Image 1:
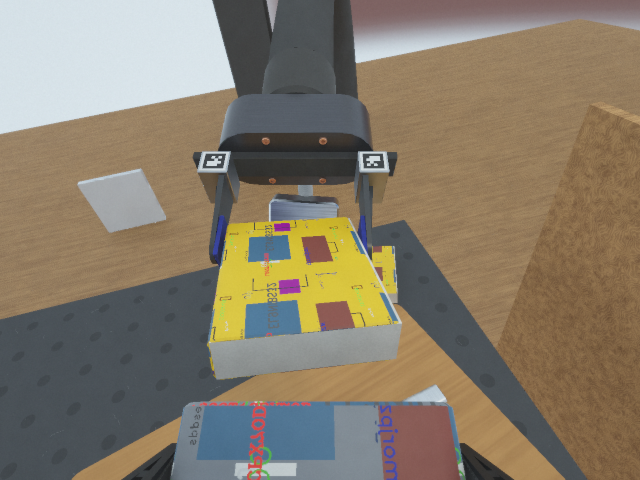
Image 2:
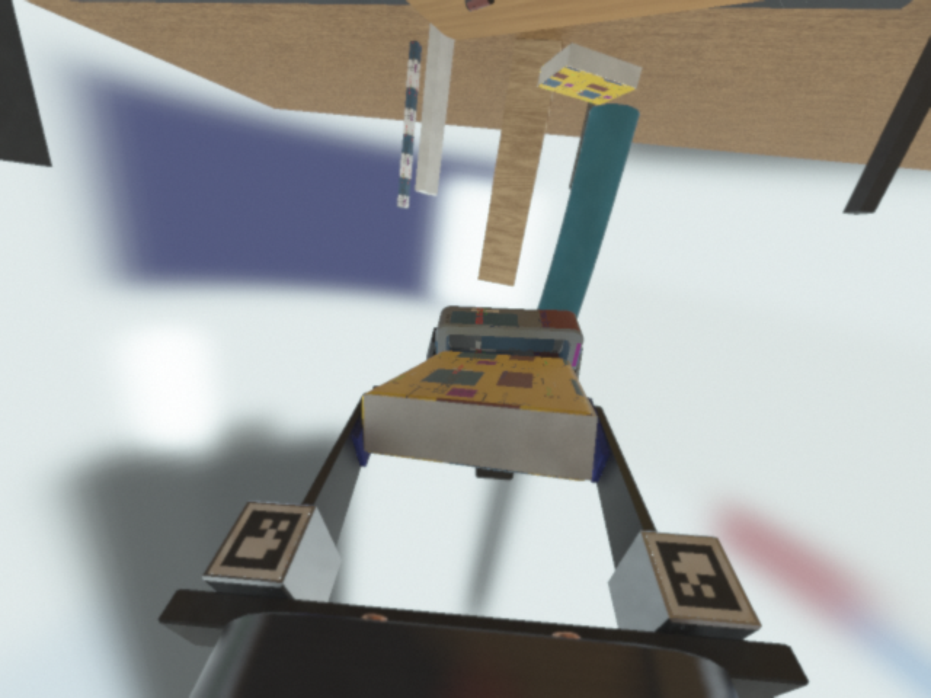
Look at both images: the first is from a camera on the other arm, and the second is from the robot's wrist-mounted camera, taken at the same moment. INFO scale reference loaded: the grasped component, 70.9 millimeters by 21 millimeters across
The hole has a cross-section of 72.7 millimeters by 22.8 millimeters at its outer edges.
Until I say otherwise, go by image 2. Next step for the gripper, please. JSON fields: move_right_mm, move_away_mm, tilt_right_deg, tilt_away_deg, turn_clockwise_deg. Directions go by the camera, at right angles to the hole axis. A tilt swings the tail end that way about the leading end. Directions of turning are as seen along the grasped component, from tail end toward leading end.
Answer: {"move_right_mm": 3.4, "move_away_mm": 0.2, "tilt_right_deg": 6, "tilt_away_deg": 29, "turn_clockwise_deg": 3}
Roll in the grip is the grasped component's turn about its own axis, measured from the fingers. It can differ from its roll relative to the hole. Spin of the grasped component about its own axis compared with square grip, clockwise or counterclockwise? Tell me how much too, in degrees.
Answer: Counterclockwise, 1°
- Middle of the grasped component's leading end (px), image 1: x=307, y=351
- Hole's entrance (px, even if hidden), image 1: x=316, y=407
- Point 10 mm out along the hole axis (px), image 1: x=316, y=377
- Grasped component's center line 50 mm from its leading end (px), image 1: x=295, y=274
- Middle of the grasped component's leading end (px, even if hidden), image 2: x=501, y=373
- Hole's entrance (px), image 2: x=506, y=352
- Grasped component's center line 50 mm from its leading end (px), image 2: x=488, y=398
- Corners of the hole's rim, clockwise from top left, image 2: x=445, y=333, x=571, y=340, x=564, y=370, x=446, y=364
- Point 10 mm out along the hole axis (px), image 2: x=506, y=363
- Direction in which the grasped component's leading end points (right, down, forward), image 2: [0.21, -0.14, 0.97]
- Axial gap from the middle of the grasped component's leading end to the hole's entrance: 19 mm
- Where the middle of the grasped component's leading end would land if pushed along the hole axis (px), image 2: x=500, y=352
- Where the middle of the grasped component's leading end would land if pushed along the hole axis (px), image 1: x=306, y=407
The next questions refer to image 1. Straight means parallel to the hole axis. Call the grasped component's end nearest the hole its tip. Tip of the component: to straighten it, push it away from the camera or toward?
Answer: Away
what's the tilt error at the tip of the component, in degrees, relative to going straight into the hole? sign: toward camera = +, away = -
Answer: +28°
